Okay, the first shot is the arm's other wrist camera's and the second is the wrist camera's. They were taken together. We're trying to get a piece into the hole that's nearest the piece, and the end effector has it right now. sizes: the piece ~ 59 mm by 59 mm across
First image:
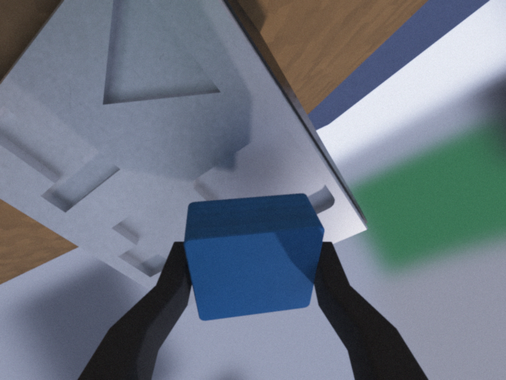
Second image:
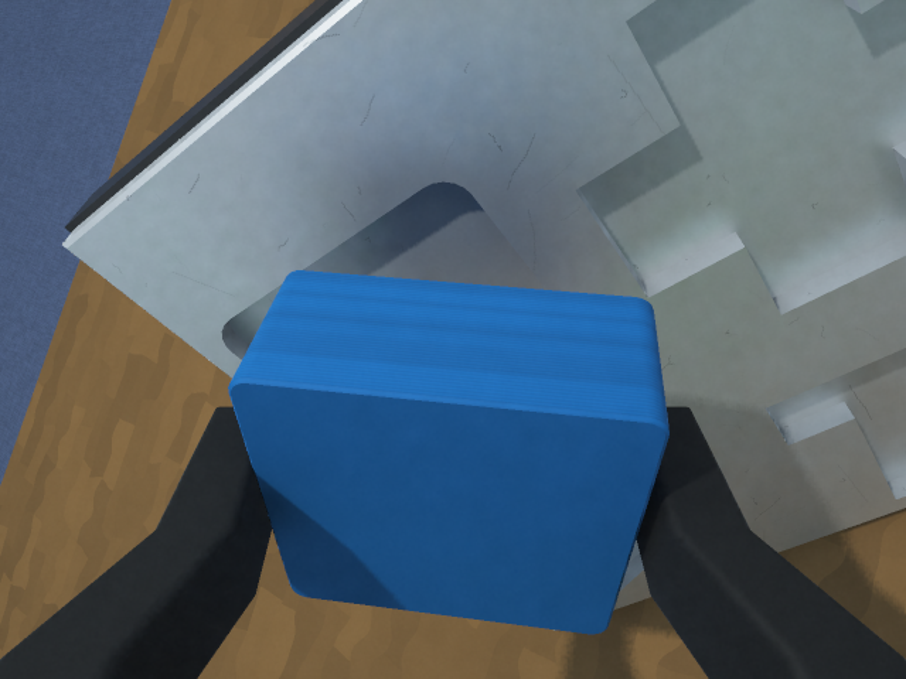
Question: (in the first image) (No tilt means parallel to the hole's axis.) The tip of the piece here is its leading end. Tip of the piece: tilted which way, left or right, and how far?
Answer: 8° to the left
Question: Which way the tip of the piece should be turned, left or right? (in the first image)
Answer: It should be turned to the right.
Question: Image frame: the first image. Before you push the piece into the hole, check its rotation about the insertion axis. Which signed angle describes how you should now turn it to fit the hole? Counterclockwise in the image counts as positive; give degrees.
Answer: +36°
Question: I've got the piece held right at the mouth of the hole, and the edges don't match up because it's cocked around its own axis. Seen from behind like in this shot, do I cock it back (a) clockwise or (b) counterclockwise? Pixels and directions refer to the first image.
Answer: b
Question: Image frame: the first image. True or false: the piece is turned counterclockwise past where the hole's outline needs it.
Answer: False
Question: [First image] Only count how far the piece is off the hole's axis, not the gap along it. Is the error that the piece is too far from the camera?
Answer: Yes
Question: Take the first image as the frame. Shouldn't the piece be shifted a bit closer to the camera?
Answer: Yes
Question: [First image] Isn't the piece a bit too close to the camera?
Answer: No
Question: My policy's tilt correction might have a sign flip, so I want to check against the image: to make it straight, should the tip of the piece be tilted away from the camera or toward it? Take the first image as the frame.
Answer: The tip should be tilted toward the camera.
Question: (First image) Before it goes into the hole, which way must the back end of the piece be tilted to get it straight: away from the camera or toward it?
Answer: The back end must be tilted 2° away from the camera.
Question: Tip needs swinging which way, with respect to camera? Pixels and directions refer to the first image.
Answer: Toward the camera.
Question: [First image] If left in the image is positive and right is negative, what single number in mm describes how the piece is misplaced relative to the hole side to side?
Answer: +9 mm
